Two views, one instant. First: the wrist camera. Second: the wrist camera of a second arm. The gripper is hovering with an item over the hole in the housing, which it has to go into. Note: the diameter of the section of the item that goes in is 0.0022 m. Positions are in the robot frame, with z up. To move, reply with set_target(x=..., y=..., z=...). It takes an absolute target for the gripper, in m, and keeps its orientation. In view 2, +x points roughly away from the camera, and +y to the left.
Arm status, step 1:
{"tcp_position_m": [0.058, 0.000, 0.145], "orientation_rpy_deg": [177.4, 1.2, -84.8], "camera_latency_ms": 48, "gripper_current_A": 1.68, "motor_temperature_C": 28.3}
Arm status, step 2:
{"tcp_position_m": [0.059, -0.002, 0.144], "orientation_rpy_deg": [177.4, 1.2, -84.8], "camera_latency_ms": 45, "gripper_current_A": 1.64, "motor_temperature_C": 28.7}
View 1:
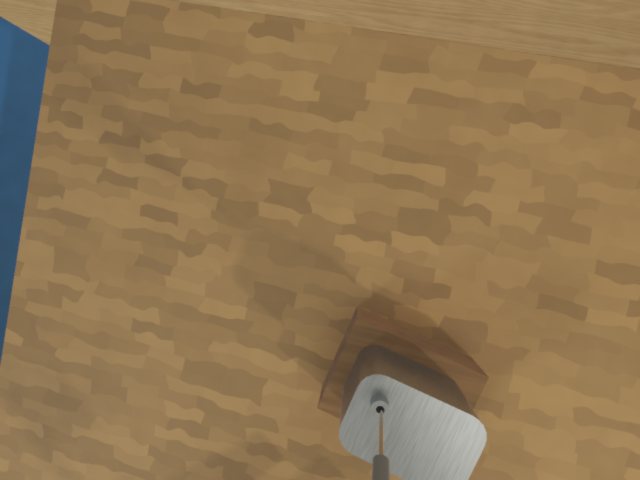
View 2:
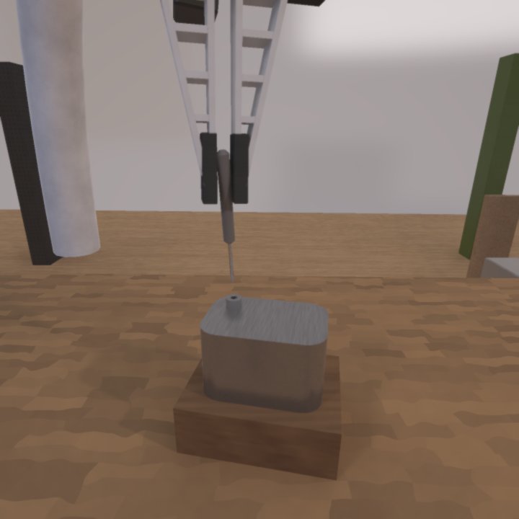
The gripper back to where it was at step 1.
set_target(x=0.058, y=0.000, z=0.145)
